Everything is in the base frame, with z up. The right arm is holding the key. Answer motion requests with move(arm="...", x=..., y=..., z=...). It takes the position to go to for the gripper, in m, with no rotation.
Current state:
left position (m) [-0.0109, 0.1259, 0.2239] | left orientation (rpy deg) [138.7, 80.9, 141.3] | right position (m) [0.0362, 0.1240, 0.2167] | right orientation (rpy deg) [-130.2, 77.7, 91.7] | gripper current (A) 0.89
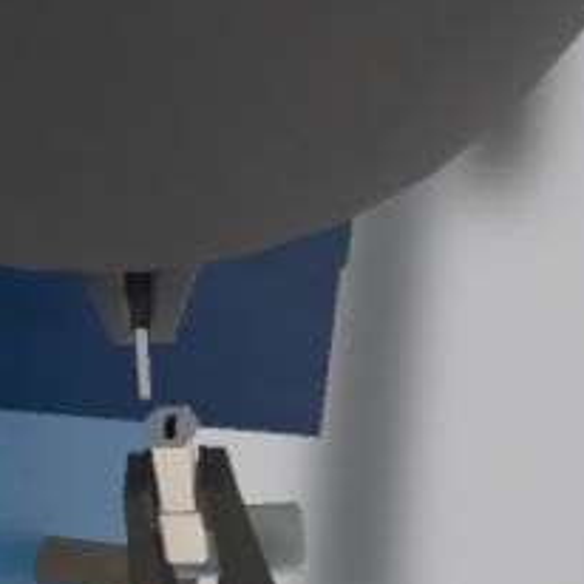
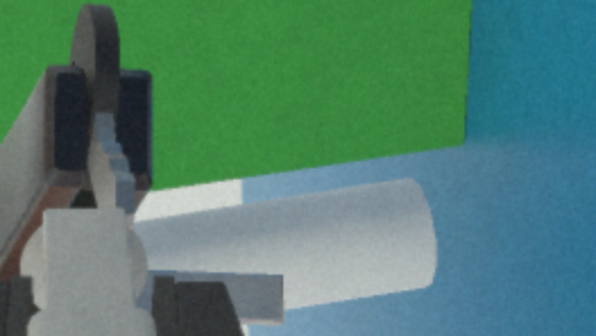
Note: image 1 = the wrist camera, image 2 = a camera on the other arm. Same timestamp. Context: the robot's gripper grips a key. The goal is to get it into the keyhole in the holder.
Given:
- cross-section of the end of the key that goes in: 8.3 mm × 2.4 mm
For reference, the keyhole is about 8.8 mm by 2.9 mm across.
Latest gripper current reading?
0.89 A
